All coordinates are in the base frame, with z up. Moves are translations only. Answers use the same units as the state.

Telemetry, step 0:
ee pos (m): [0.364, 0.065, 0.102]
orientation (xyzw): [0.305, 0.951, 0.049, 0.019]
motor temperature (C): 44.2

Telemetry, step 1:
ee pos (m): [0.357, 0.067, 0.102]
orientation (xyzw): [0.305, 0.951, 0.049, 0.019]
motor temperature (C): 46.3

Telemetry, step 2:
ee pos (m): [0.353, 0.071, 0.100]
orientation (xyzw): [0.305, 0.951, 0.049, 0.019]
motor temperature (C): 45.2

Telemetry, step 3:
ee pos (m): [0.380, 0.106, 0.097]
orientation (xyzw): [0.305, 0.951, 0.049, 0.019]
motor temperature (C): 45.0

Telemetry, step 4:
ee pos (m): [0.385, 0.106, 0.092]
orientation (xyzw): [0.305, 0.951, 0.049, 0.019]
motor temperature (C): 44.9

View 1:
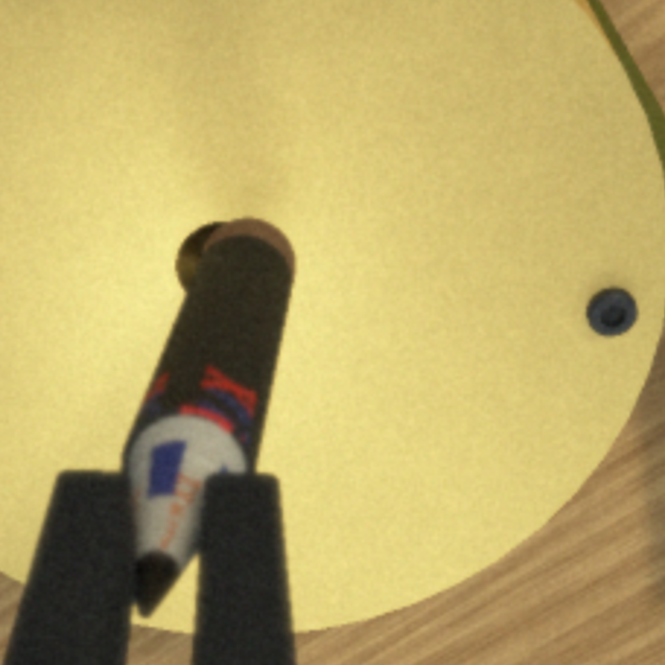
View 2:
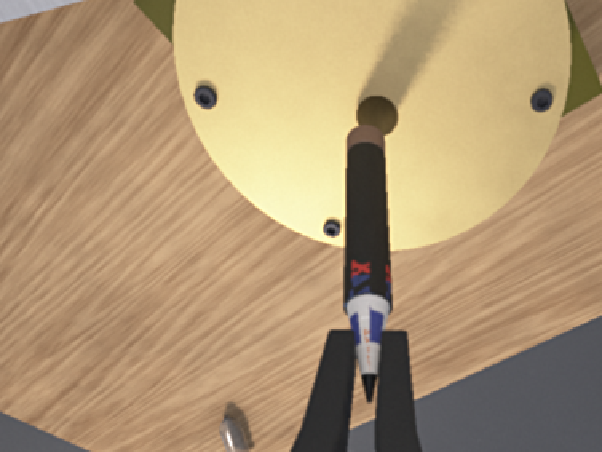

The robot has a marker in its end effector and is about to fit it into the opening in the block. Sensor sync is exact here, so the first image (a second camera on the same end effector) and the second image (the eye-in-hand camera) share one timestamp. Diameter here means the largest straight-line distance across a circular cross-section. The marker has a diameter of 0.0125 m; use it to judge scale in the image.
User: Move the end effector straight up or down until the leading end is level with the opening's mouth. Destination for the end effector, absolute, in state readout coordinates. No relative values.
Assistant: [0.385, 0.106, 0.085]
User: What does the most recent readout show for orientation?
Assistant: [0.305, 0.951, 0.049, 0.019]
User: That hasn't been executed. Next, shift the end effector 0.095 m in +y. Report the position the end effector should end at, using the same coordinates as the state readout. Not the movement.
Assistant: [0.385, 0.201, 0.092]
